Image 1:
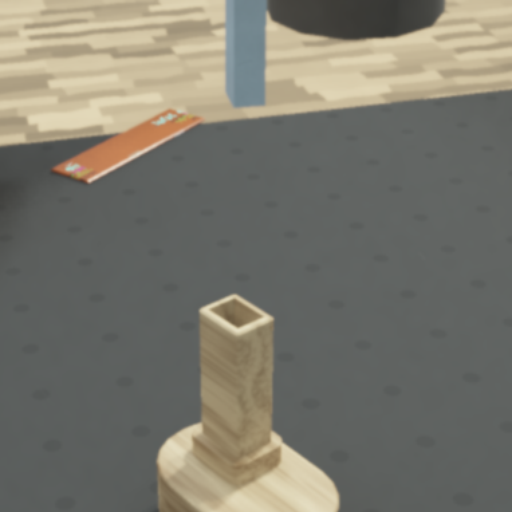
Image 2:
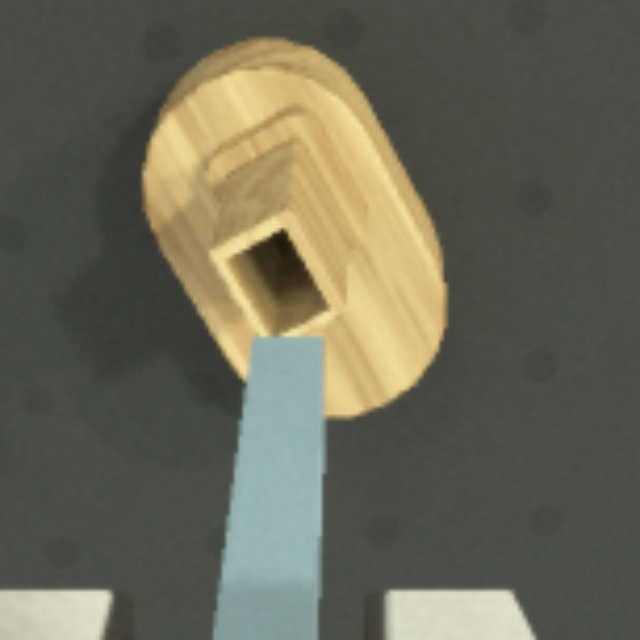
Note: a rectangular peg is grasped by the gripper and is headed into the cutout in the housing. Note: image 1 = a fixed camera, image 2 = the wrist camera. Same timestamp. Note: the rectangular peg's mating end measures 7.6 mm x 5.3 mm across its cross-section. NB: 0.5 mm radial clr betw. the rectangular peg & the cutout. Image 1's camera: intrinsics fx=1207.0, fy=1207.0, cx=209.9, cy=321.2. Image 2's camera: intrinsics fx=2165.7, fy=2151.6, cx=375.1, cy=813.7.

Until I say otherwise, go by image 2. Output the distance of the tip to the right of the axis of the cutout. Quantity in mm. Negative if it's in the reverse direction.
+1.8
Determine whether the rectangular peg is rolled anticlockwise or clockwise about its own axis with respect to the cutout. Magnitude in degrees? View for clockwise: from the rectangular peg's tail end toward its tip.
28.5 degrees clockwise
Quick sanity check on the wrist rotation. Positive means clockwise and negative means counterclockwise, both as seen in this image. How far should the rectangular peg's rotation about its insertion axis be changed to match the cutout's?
-28.5°
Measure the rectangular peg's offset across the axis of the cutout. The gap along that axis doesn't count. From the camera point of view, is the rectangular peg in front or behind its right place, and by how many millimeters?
In front, 4.7 mm
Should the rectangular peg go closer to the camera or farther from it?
Farther
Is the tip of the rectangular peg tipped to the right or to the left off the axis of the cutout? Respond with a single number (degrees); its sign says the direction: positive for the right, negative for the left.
-0.4
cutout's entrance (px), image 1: (236, 313)
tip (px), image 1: (244, 98)
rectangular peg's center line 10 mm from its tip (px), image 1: (245, 40)
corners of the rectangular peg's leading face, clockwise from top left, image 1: (225, 91), (255, 89), (265, 105), (233, 108)
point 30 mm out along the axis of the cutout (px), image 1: (235, 160)
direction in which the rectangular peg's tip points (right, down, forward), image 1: [0.01, 0.86, 0.52]
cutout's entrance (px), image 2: (278, 284)
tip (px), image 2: (288, 385)
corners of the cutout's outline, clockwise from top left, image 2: (224, 260), (284, 227), (331, 309), (271, 340)
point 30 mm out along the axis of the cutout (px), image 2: (263, 398)
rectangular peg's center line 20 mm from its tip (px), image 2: (281, 482)
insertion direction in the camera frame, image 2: [0.00, -0.52, 0.86]
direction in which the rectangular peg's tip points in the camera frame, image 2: [-0.01, -0.50, 0.87]
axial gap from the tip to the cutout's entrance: 39.1 mm
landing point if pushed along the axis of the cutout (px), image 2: (303, 237)
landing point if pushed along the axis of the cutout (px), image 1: (244, 299)
